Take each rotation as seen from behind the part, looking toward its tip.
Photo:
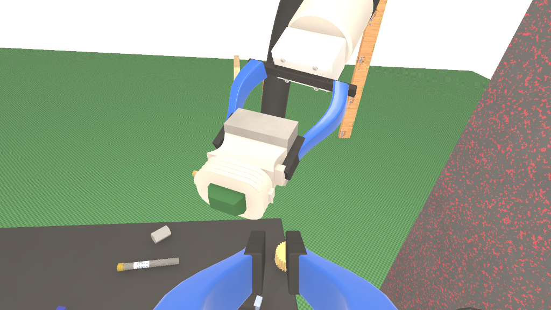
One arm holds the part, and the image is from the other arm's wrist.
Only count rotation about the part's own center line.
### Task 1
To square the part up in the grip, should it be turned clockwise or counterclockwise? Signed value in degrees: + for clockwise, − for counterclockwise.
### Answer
-1
